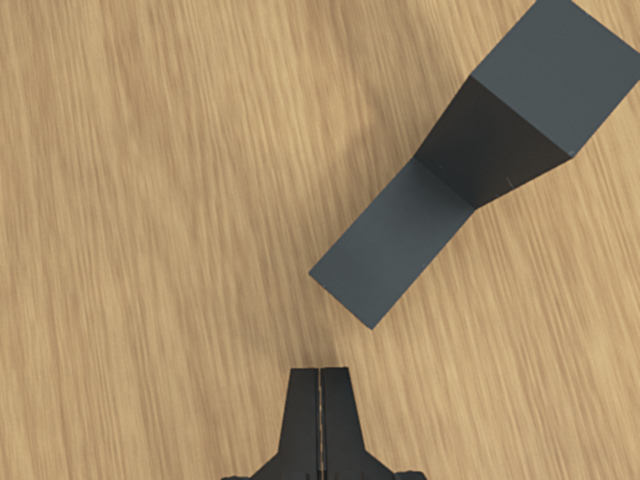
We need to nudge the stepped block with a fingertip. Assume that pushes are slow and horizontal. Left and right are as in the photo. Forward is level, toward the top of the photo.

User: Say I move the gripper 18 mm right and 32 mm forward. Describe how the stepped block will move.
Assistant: It slides along with almost no turn.
